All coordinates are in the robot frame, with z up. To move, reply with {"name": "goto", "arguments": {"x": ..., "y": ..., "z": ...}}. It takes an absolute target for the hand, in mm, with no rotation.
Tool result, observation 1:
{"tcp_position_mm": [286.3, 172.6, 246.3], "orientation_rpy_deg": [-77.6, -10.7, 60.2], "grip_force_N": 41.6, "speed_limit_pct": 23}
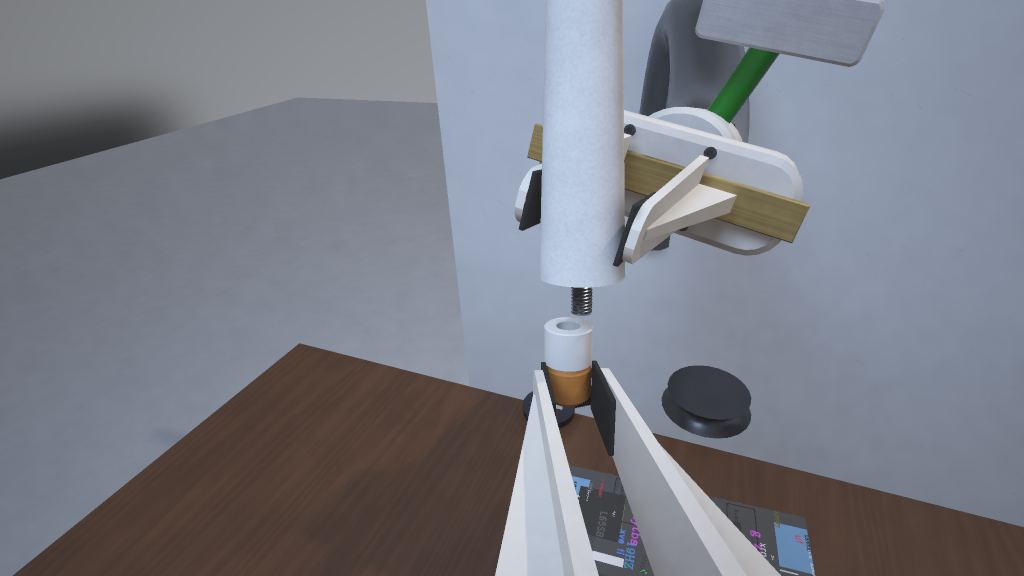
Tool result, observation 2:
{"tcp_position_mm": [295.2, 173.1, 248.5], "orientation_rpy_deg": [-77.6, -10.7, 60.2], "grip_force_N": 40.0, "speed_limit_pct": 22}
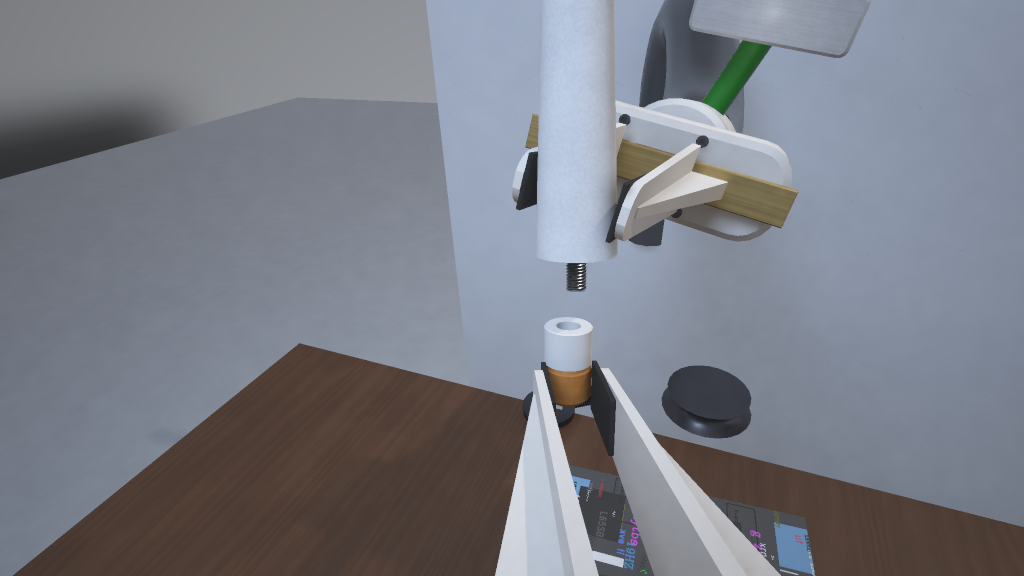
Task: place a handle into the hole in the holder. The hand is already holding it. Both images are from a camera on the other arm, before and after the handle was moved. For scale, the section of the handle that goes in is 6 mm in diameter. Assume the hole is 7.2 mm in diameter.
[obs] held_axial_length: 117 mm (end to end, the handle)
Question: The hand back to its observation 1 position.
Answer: {"name": "goto", "arguments": {"x": 286.3, "y": 172.6, "z": 246.3}}
